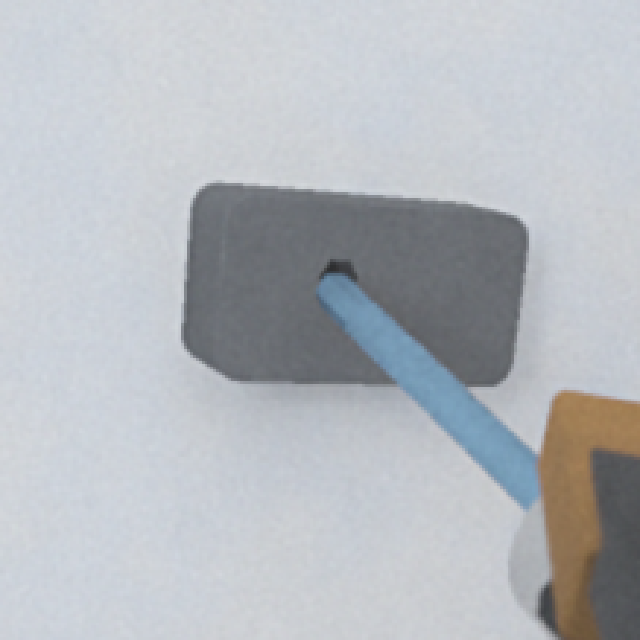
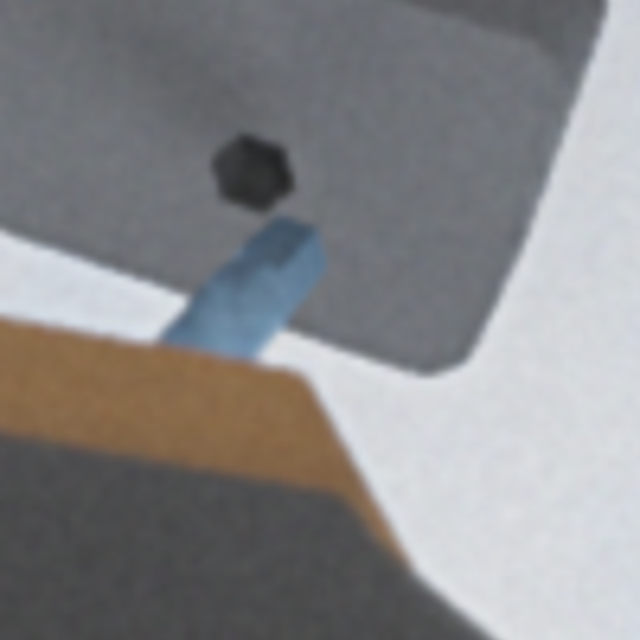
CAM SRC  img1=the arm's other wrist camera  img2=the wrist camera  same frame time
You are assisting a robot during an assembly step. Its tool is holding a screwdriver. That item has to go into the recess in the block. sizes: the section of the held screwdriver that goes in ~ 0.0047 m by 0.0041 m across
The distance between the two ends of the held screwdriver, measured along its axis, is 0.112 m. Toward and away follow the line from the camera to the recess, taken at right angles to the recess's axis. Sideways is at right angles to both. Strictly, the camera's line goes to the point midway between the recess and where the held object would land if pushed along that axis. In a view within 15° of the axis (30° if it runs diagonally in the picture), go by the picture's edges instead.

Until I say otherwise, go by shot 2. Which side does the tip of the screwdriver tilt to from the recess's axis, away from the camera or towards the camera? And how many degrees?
11° away
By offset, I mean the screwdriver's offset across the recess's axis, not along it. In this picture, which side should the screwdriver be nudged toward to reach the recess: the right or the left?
It should be nudged toward the left.
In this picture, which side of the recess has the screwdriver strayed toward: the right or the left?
It has strayed toward the right.
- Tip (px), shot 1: x=332, y=290
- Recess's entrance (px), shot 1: x=338, y=278
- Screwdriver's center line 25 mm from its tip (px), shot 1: x=421, y=376
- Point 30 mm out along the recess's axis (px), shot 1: x=447, y=323
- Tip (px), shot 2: x=288, y=253
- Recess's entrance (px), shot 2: x=252, y=174
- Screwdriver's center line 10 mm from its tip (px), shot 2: x=248, y=300
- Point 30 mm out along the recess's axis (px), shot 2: x=100, y=421
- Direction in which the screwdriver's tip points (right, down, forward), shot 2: [0.40, -0.34, 0.85]
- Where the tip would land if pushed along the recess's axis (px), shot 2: x=324, y=192
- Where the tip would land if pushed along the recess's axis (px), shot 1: x=306, y=279
